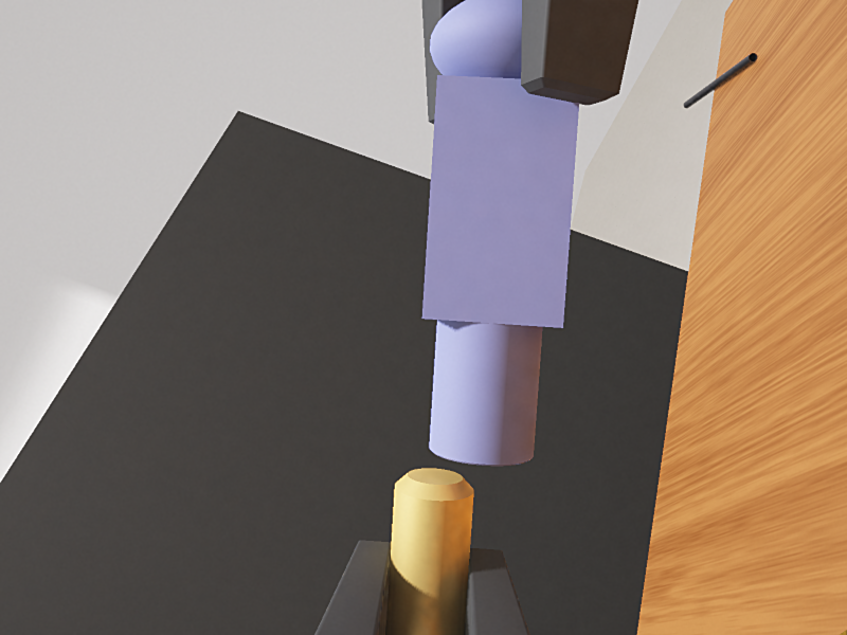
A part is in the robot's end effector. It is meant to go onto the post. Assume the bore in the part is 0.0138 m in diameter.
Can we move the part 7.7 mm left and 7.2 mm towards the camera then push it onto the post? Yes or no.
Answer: Yes. It's already straight, so go ahead.
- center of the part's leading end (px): (480, 451)
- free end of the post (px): (435, 476)
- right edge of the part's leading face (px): (533, 456)
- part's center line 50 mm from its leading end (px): (499, 171)
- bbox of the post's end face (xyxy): [407, 468, 462, 484]
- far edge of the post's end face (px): (436, 468)
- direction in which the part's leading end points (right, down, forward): [-0.06, 1.00, 0.05]
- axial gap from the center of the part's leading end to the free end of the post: 3.0 mm
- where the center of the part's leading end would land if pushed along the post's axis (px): (479, 468)
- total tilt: 0 deg
